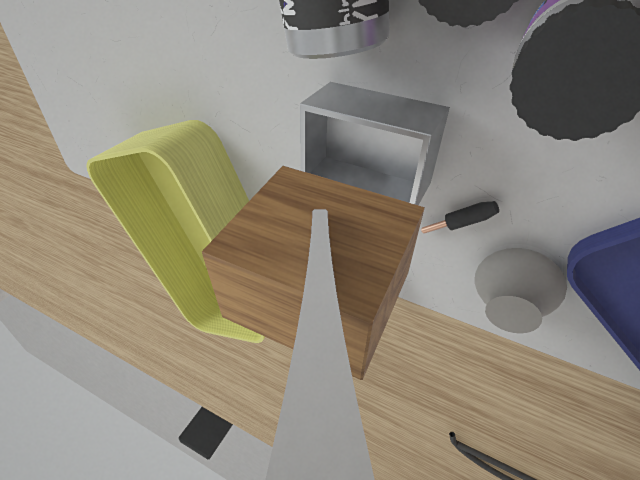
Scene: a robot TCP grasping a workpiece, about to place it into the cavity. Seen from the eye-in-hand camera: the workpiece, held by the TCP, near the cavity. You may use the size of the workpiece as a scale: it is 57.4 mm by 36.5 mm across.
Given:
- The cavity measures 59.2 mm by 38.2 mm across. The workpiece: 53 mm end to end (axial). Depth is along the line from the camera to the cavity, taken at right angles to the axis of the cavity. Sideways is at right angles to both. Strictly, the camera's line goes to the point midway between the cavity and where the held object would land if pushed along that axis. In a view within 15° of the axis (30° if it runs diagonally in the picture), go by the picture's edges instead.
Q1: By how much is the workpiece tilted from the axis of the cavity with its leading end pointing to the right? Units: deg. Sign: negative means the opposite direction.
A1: -3

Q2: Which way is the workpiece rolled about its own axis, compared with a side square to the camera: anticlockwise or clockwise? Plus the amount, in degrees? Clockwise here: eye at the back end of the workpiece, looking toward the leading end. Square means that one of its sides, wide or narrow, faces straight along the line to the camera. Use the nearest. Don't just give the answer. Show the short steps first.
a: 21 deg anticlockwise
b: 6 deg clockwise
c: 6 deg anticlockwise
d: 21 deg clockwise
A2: Across its leading end, its midline runs from (288,200) to (414,241)
Square to the camera, that would run from (290,183) to (405,256)
So it's rolled about 21° anticlockwise
Answer: a

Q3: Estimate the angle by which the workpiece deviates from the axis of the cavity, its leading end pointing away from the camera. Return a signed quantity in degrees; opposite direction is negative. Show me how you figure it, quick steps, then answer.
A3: Leading end at (347,219)
50 mm back along its center line: (288,313)
If it were straight, that would be at (284,304)
The difference has a component of 4.7 px further from the camera
At about 1.64 px/mm, that's 4.7 / 1.64 = 2.9 mm
Its back end leans asin(2.9 / 50) = 3° that way, so its leading end points nearer to the camera
Answer: -3
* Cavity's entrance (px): (357,160)
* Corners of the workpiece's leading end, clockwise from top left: (285,166), (422,207), (407,270), (290,229)
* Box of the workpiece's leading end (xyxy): [285, 166, 422, 270]
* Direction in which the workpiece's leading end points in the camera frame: [0.44, -0.65, 0.63]
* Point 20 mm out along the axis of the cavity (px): (340,180)
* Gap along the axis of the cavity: 44.1 mm
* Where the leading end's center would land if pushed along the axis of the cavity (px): (385,169)
